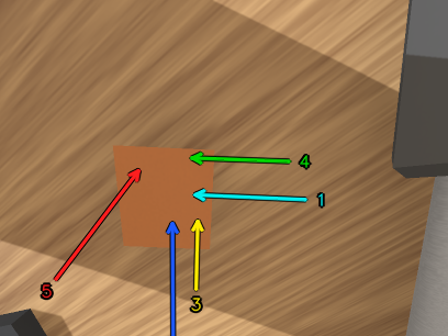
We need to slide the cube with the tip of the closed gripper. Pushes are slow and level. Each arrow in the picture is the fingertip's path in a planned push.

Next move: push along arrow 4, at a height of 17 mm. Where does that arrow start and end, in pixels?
From [288, 161] to [192, 158]

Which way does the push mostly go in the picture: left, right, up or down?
left

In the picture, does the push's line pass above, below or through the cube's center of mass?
Above it

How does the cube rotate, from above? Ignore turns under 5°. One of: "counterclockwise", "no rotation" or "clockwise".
counterclockwise
